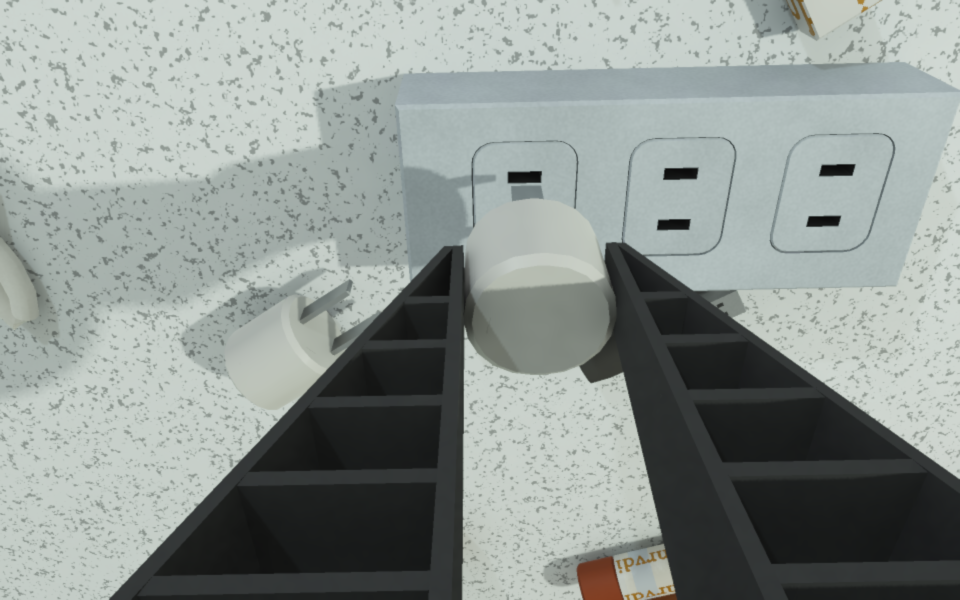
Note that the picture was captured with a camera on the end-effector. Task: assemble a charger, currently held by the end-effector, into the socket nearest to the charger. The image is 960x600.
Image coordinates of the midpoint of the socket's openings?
(524, 203)
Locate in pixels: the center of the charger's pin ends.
(525, 215)
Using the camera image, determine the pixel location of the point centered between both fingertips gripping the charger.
(534, 264)
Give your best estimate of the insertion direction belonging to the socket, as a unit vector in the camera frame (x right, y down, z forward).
[-0.01, -0.54, 0.84]
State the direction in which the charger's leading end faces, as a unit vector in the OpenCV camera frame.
[-0.01, -0.54, 0.84]
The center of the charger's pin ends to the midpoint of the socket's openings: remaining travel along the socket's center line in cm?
1.00 cm
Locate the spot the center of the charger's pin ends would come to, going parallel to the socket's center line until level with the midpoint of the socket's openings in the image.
(522, 196)
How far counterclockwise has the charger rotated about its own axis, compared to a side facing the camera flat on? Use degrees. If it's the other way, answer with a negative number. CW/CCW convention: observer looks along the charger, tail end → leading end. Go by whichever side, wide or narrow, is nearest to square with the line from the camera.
-8
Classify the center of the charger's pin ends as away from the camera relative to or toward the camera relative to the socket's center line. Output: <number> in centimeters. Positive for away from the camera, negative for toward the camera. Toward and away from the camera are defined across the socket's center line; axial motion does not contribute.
-0.18
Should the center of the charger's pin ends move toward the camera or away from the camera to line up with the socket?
away
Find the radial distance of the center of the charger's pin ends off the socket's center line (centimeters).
0.18 cm
